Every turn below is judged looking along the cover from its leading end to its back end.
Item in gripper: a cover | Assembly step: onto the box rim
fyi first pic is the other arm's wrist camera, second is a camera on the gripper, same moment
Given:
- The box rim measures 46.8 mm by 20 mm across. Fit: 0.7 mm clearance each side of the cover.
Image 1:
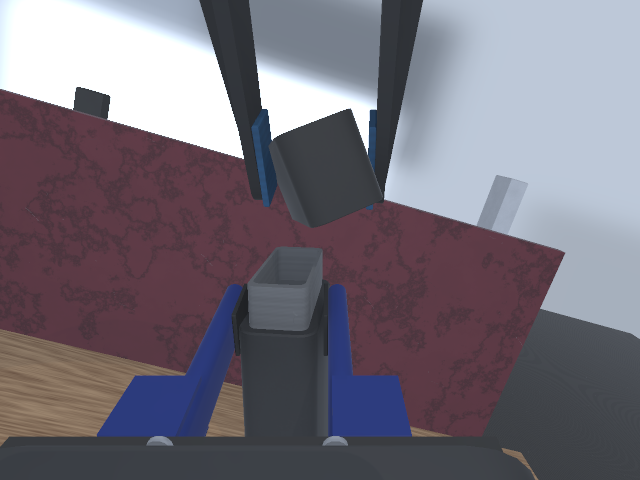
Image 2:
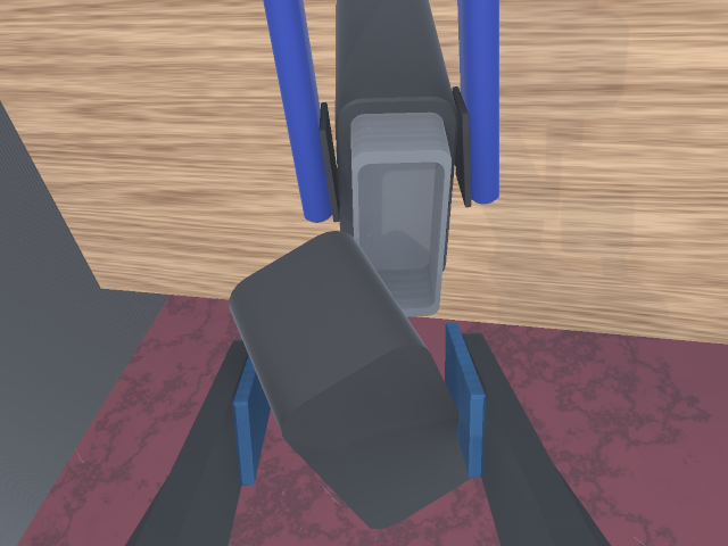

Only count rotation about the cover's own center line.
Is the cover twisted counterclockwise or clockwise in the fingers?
Clockwise
